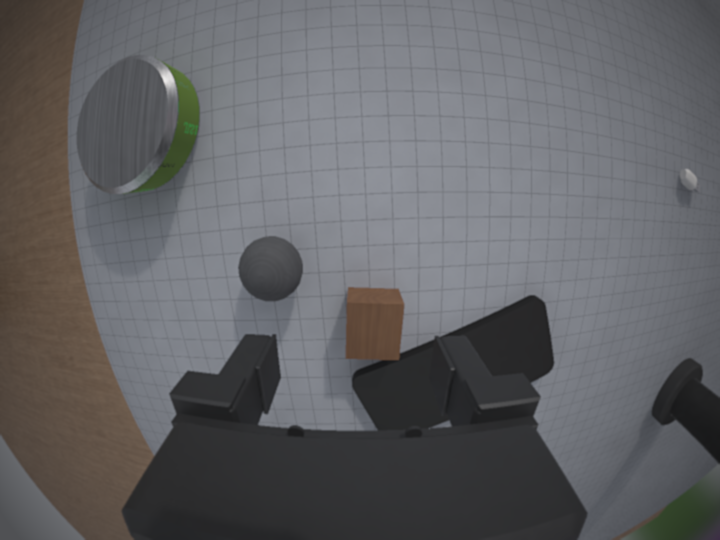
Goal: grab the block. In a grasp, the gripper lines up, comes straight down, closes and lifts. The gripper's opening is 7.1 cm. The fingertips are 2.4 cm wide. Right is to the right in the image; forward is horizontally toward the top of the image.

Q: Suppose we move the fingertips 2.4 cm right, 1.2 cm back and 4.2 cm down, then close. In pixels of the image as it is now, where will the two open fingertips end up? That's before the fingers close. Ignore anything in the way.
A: (336, 337) and (453, 336)

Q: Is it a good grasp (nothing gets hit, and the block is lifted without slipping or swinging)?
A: Yes.
